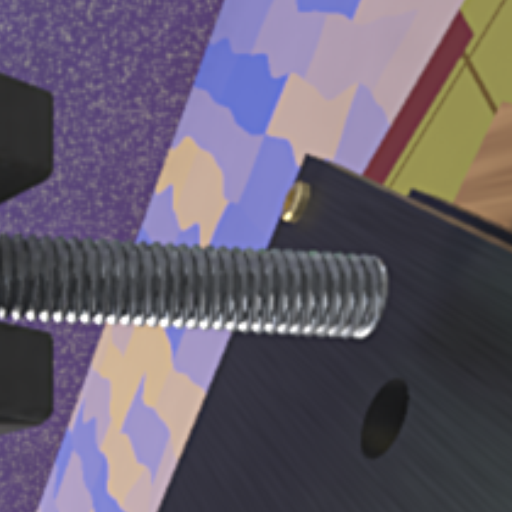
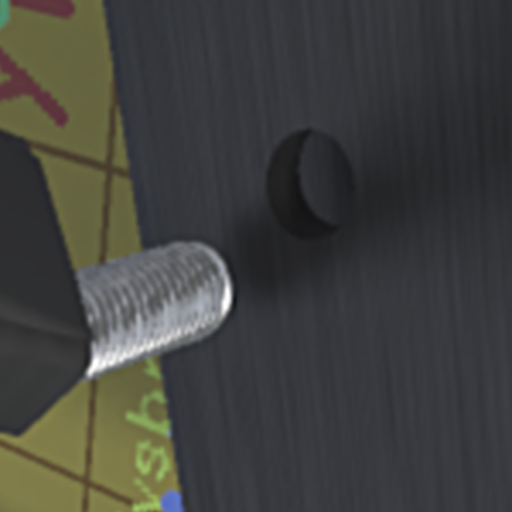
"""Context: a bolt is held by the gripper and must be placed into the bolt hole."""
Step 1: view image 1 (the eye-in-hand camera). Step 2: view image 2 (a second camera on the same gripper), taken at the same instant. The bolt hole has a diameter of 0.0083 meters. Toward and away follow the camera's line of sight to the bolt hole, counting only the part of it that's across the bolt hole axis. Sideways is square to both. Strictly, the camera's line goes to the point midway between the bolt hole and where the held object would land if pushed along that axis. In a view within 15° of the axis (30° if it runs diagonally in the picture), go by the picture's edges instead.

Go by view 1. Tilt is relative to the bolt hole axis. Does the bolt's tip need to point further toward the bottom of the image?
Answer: Yes
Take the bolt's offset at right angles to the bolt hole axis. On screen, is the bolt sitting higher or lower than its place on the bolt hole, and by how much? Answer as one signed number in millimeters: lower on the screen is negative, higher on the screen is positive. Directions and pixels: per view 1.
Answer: +11 mm
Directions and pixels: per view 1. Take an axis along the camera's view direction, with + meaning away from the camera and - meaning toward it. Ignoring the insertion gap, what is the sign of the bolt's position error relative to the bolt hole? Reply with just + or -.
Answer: +
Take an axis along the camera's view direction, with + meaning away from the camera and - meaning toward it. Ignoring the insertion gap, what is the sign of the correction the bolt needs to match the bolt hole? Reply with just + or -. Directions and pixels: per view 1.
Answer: -
